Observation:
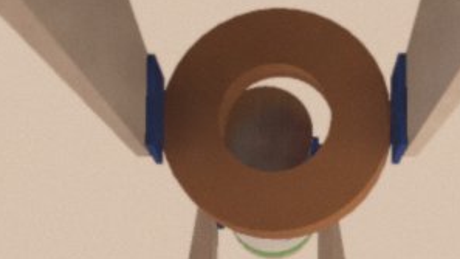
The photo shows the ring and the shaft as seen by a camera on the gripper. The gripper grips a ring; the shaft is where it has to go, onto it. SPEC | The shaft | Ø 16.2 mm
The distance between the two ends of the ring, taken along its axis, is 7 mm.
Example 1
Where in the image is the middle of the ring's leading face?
(279, 129)

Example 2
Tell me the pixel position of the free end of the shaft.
(265, 132)

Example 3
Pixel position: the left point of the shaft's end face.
(217, 132)

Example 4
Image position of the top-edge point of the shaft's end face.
(265, 85)

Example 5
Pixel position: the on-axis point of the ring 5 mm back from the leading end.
(275, 120)

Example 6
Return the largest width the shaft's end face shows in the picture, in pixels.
95 px

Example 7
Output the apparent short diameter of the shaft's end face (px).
93 px

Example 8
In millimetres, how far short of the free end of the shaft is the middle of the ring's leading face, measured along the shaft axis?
Hard to tell when looking along the axis: probably 0 to 11 mm. A look from the side would help.

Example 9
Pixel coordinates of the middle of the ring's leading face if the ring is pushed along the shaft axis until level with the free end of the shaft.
(279, 139)

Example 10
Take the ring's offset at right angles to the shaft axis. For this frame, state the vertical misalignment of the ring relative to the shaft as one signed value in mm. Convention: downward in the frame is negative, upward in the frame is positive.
-1.4 mm

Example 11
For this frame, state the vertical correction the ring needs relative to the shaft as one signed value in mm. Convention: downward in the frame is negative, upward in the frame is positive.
+1.4 mm

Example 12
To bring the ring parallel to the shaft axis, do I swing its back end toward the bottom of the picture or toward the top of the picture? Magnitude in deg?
Down, 4°

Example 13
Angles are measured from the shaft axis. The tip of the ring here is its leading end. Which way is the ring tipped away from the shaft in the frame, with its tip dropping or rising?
dropping

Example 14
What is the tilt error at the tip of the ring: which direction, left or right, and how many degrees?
Right, 6°

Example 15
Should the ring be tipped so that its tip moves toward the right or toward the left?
Its tip should move toward the left.
